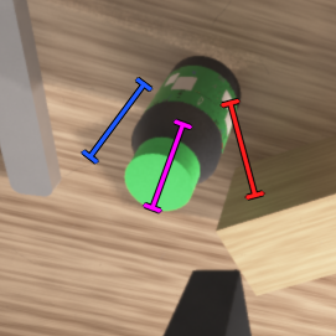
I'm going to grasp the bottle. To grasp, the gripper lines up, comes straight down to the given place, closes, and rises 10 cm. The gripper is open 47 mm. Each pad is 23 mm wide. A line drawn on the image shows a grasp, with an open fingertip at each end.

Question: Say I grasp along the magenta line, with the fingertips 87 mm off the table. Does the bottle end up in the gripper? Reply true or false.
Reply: true
